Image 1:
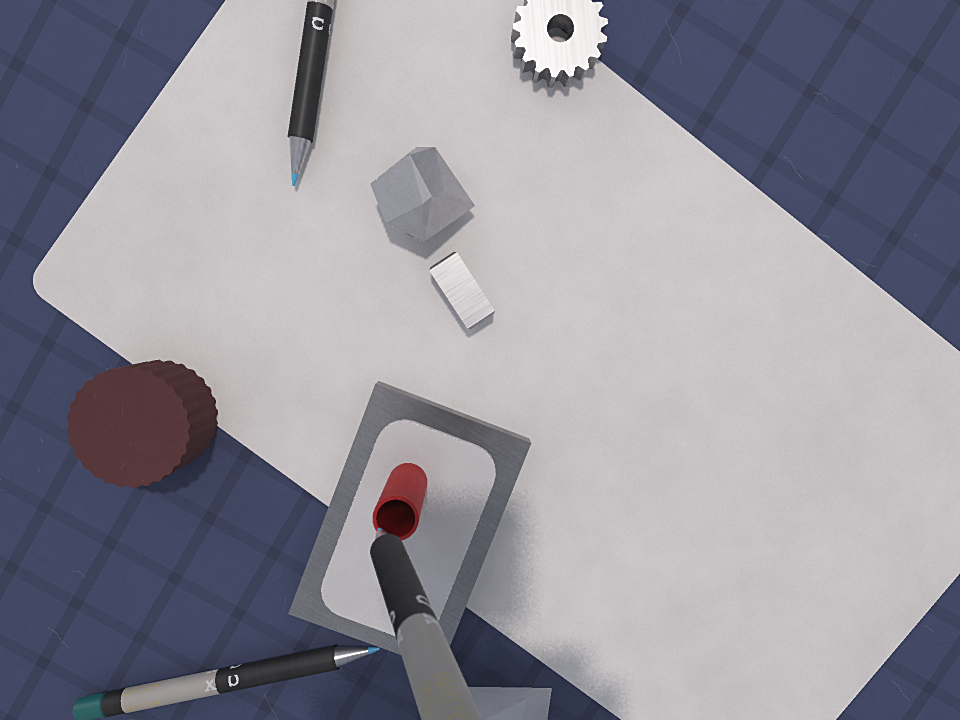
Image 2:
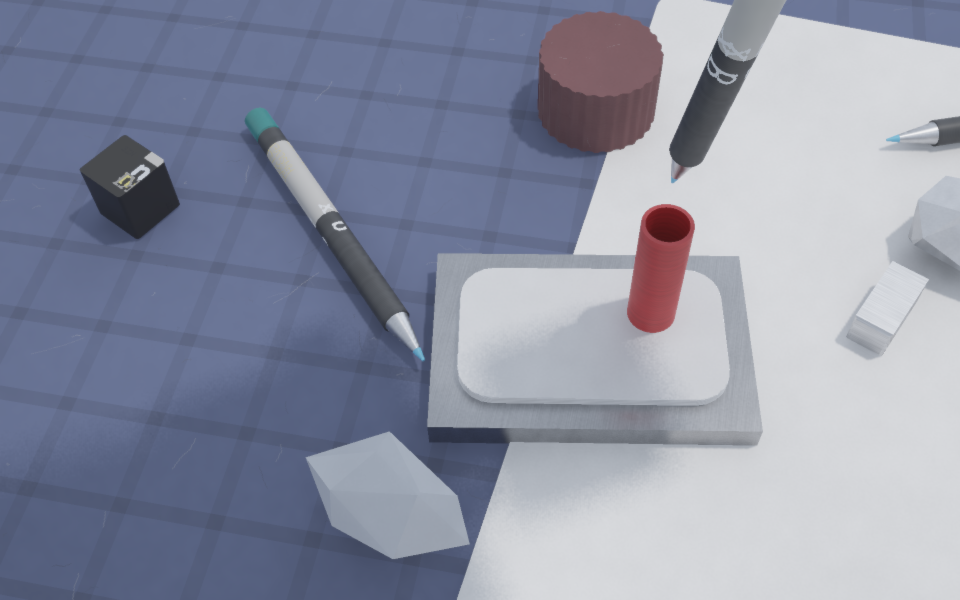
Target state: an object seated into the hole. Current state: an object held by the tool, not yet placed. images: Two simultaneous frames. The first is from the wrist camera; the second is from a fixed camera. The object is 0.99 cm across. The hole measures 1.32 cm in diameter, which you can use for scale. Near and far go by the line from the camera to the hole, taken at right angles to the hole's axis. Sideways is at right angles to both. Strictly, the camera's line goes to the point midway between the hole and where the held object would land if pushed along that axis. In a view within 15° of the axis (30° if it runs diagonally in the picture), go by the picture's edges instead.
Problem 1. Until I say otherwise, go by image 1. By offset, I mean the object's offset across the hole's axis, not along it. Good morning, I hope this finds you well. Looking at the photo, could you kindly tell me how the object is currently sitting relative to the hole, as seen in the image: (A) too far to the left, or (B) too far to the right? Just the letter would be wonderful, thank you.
A
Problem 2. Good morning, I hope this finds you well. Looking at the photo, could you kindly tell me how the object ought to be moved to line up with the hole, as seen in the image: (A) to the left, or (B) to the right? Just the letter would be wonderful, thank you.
B
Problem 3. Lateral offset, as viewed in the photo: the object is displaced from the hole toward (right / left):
Left
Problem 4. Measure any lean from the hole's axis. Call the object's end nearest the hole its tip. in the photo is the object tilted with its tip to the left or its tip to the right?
left
